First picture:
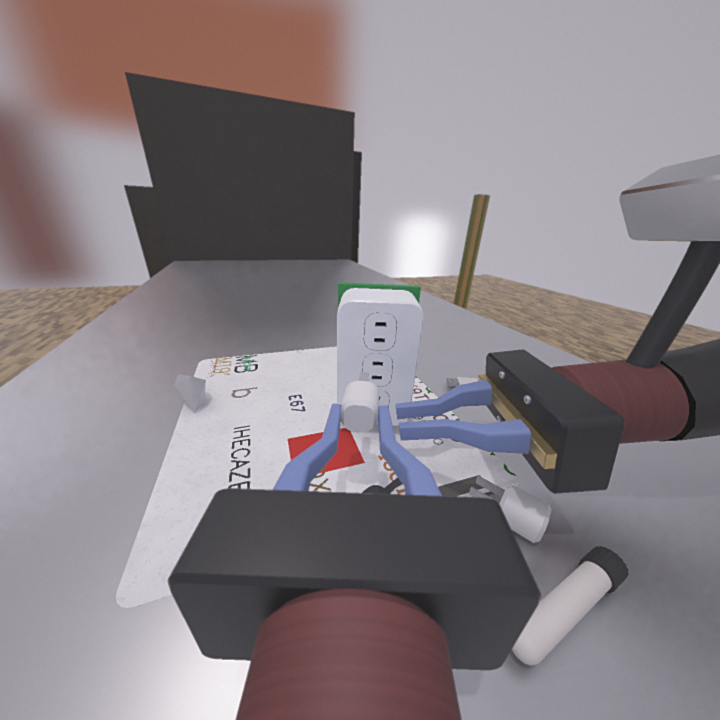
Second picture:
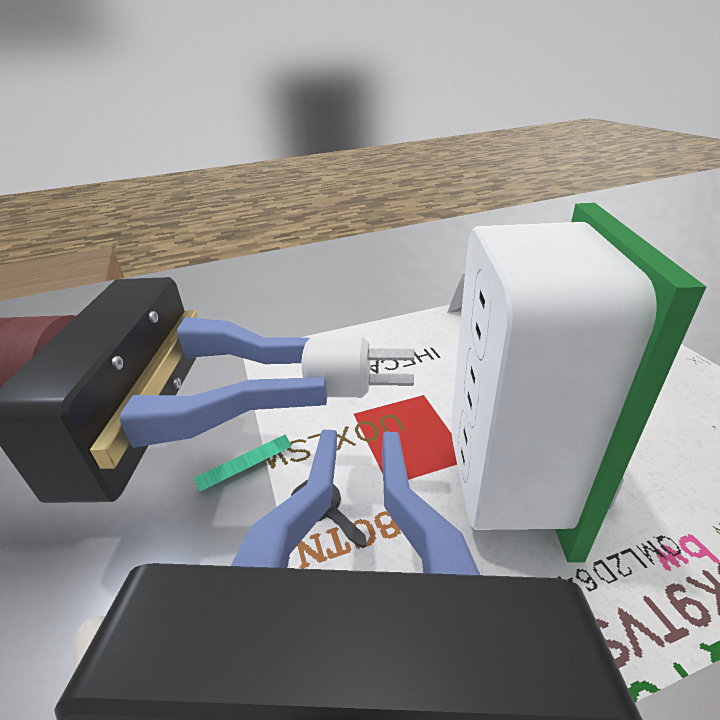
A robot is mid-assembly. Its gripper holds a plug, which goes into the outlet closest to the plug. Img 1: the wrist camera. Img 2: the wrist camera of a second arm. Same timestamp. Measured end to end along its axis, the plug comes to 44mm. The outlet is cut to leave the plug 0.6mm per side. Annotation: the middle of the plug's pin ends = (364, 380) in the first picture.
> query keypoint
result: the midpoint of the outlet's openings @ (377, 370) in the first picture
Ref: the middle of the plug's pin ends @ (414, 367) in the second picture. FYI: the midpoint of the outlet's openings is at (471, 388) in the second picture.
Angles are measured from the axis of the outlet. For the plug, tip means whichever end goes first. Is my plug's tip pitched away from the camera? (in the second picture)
No.

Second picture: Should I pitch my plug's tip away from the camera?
Yes.

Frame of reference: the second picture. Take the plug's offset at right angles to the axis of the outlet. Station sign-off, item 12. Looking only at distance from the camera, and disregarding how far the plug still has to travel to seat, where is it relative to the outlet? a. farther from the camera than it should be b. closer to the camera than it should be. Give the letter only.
a

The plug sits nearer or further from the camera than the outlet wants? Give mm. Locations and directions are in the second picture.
Further, 6 mm.

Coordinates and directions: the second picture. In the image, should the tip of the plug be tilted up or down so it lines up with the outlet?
up

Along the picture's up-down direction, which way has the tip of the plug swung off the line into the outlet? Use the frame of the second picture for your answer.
Downward
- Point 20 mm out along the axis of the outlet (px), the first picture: (378, 383)
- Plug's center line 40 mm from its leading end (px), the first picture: (359, 414)
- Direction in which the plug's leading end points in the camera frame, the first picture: [0.09, -0.44, 0.89]
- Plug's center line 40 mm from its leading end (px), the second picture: (317, 366)
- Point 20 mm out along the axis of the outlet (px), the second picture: (419, 389)
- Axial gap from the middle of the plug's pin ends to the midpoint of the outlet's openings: 21 mm
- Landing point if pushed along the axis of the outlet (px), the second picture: (467, 365)
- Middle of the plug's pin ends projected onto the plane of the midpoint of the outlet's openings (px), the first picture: (364, 366)

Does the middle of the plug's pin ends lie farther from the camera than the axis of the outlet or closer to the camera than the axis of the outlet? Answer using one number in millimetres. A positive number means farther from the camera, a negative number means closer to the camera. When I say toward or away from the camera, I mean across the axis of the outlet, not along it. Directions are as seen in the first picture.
-4

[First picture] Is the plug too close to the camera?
Yes.
